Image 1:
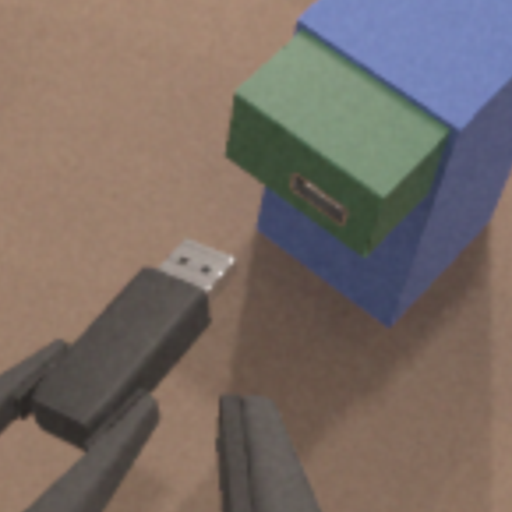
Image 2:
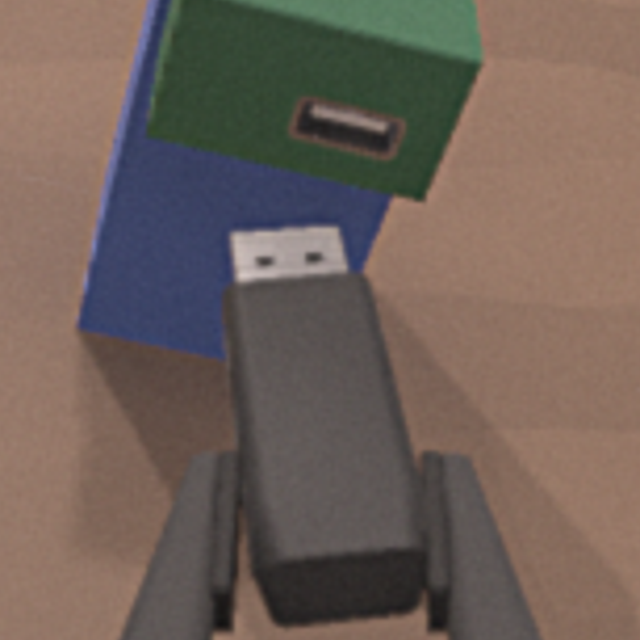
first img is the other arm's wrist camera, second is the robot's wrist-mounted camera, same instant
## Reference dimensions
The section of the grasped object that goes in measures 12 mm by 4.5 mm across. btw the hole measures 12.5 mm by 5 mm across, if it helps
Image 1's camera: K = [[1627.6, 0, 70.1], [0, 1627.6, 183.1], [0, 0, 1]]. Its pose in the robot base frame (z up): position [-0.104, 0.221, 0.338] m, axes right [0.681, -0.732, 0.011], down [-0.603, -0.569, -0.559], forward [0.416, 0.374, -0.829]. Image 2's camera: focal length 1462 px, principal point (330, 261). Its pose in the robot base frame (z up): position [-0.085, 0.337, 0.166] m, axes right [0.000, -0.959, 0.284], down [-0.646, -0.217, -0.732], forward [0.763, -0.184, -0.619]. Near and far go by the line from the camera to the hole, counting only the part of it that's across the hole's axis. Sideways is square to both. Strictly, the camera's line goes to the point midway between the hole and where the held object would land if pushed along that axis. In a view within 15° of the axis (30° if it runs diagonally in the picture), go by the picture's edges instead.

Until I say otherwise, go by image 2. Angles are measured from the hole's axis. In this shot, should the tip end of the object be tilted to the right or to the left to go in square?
It should be tilted to the right.

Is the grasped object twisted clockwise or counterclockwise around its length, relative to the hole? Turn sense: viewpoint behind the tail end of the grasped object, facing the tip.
counterclockwise

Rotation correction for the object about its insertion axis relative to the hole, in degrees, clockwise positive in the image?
+17

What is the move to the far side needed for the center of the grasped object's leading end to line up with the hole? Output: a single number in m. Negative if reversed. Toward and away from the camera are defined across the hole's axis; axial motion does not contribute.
0.001

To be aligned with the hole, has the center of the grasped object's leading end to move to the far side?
yes

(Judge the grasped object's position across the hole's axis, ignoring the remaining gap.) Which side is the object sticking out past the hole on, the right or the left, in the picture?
left

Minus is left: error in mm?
-7 mm

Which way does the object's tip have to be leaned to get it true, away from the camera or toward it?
Toward
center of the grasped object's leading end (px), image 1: (211, 255)
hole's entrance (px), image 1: (318, 198)
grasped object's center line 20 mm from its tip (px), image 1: (154, 320)
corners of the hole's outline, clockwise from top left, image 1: (295, 174), (345, 209), (341, 223), (292, 188)
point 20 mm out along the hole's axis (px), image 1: (255, 260)
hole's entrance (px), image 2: (347, 128)
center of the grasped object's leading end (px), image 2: (284, 245)
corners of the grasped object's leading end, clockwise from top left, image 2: (230, 233), (337, 224), (337, 257), (231, 266)
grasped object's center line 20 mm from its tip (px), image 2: (305, 361)
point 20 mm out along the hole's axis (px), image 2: (349, 229)
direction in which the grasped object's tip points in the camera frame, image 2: [-0.13, -0.59, 0.80]
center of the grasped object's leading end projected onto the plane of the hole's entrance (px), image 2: (289, 119)
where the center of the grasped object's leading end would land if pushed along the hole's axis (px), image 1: (289, 180)

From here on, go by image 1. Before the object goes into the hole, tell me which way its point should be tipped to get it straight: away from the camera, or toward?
Toward

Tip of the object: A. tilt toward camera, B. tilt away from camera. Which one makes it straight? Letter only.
A

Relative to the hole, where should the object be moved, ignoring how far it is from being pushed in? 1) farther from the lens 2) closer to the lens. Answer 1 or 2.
2

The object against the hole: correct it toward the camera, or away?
toward the camera

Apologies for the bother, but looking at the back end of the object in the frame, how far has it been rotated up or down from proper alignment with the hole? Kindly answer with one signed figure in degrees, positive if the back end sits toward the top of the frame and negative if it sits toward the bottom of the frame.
-4°

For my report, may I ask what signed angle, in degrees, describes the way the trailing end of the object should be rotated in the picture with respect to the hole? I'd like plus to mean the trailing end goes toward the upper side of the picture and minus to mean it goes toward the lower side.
+4°
